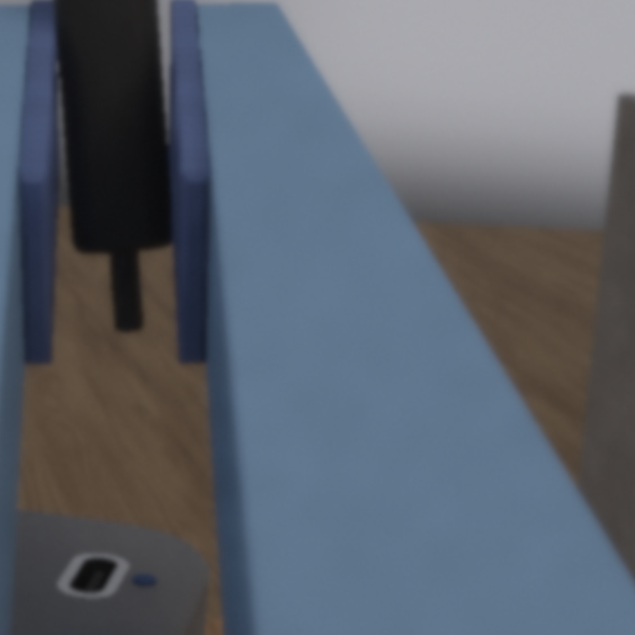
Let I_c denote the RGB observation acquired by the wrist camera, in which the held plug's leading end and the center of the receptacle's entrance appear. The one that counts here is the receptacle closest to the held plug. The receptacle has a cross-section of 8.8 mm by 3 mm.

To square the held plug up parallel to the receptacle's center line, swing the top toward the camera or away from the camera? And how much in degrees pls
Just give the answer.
0°

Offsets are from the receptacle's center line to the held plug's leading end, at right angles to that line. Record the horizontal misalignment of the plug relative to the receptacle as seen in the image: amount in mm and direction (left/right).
1.2 mm right

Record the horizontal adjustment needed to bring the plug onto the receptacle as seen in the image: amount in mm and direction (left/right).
1.2 mm left

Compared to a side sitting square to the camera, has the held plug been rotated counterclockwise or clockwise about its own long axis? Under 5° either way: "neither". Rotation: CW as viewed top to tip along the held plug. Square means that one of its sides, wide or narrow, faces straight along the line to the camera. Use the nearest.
neither

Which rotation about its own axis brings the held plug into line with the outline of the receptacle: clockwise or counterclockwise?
clockwise

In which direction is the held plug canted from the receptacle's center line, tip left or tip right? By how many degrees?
right, 9°

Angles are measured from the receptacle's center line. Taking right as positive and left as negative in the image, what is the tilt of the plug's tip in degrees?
9°

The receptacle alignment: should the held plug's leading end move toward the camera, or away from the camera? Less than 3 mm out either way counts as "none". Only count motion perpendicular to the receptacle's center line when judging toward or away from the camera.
none
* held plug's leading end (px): (128, 321)
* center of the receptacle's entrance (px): (93, 575)
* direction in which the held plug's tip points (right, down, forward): [0.07, 0.99, 0.09]
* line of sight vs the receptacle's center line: 70°
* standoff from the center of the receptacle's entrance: 0.0220 m
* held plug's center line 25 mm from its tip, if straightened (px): (152, 20)
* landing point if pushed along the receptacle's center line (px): (108, 579)
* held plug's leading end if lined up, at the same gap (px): (113, 318)
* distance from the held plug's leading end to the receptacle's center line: 0.0014 m
